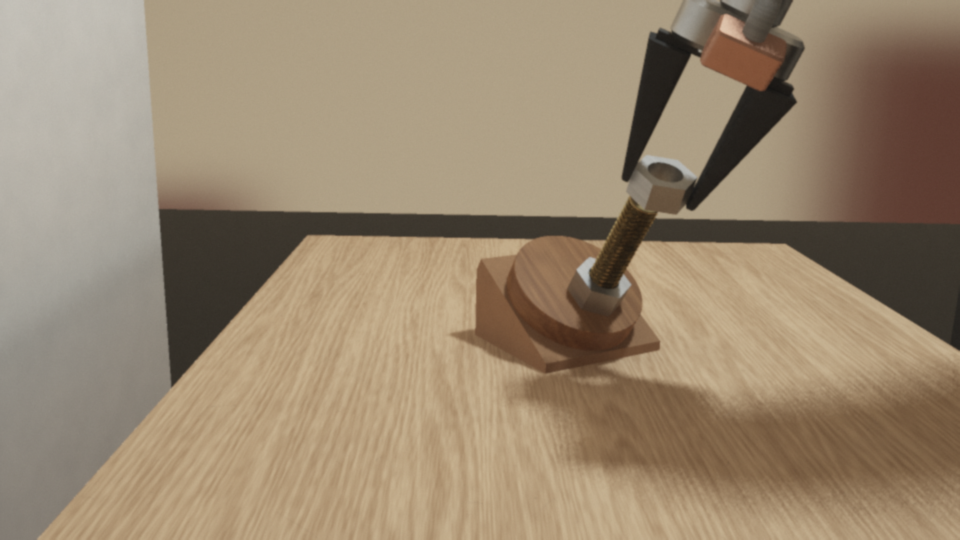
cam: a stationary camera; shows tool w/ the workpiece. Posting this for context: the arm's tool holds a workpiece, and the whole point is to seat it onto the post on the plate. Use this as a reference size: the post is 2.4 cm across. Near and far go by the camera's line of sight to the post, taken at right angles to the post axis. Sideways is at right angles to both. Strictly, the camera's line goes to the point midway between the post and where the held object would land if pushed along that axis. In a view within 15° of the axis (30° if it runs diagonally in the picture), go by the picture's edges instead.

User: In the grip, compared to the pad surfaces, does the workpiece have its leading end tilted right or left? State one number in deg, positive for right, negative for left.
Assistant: 9

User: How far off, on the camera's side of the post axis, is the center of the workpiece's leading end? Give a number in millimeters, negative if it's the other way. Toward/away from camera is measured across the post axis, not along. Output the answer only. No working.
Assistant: 1.6

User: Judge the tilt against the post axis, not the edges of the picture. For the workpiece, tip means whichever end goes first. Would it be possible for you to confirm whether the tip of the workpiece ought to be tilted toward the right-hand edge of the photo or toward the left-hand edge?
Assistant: It ought to be tilted toward the left-hand edge.

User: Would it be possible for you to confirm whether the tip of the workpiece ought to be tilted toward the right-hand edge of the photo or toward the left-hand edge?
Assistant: It ought to be tilted toward the left-hand edge.
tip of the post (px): [645, 201]
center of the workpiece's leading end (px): [657, 197]
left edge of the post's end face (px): [631, 194]
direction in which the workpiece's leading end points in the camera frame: [-0.16, 0.77, 0.61]
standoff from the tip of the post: 8.8 mm
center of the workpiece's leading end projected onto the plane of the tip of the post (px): [651, 206]
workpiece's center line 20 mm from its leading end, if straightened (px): [669, 174]
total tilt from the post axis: 9°
